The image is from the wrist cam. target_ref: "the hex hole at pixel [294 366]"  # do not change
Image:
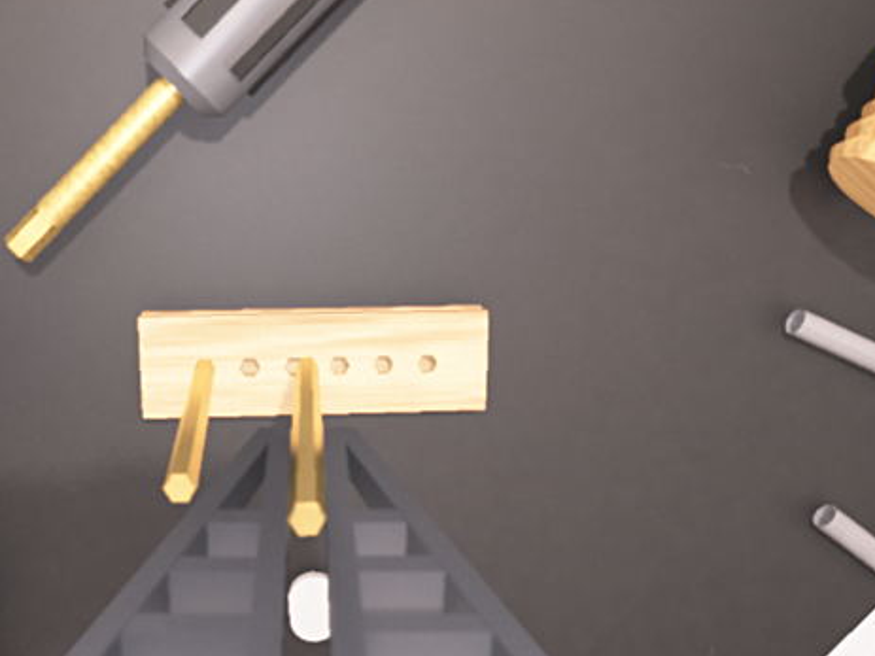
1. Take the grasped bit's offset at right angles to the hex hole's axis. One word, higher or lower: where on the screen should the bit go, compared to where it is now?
lower
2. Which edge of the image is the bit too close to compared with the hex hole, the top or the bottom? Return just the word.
top
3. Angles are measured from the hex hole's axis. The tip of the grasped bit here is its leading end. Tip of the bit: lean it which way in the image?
Left
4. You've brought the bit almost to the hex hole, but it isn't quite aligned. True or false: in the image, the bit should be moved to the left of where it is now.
True
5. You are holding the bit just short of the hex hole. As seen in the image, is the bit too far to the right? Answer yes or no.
Yes
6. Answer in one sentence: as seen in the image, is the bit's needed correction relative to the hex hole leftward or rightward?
Its needed correction is leftward.
